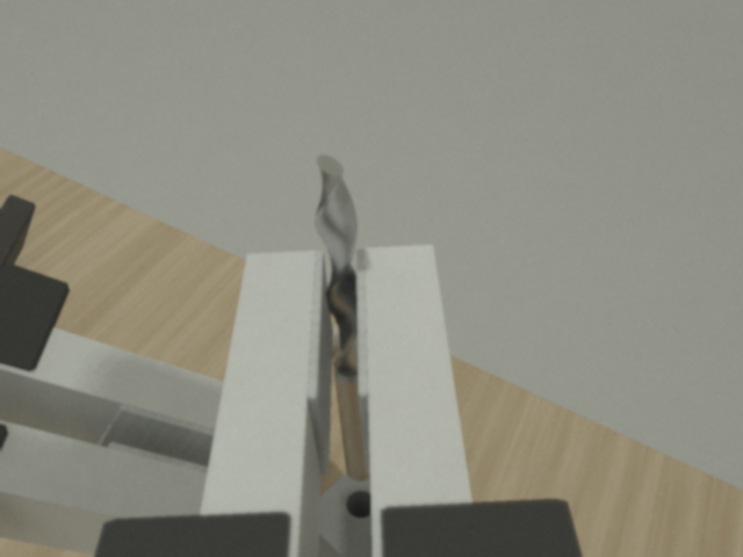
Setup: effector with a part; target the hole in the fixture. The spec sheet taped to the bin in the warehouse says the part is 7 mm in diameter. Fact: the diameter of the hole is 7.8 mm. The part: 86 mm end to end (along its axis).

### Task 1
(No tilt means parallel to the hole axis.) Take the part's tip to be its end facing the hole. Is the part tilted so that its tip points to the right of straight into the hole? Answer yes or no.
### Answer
yes

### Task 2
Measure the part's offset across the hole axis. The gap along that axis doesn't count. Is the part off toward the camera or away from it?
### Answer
toward

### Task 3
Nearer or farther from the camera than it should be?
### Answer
nearer
